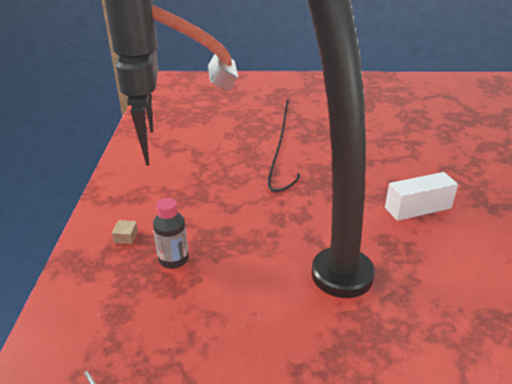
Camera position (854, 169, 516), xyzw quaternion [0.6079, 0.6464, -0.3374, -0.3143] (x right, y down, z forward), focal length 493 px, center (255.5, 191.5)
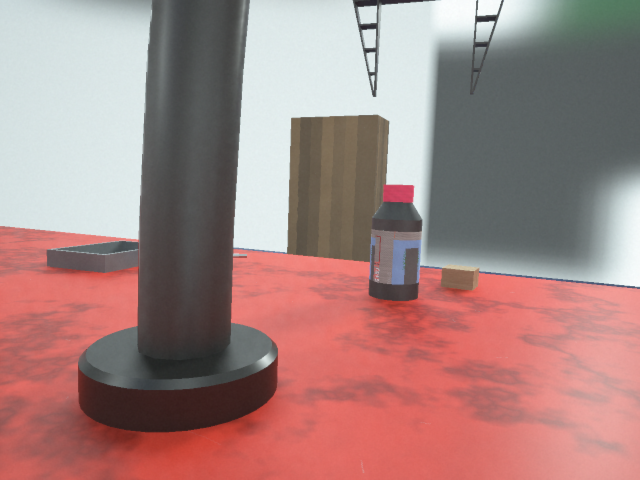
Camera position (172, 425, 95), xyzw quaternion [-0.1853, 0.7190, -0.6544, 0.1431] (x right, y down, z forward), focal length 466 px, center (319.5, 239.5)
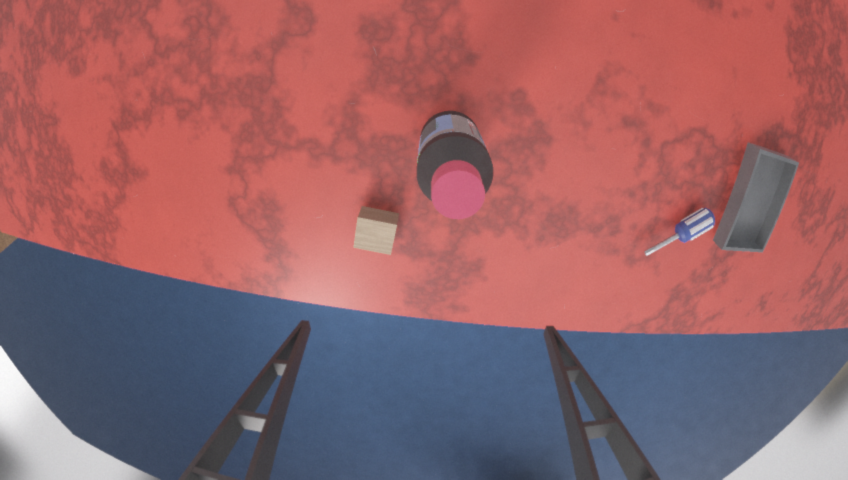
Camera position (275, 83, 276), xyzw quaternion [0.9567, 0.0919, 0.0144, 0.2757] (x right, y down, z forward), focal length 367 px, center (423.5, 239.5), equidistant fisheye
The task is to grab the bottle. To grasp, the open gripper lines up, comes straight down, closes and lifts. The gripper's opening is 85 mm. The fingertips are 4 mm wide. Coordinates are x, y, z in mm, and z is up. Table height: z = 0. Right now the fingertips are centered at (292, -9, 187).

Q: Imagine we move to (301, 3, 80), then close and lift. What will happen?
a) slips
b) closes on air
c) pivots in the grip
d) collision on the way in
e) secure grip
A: e

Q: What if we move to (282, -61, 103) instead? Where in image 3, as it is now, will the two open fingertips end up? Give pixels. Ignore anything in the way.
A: (330, 284) and (467, 288)

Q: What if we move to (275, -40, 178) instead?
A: (280, 351) and (476, 361)
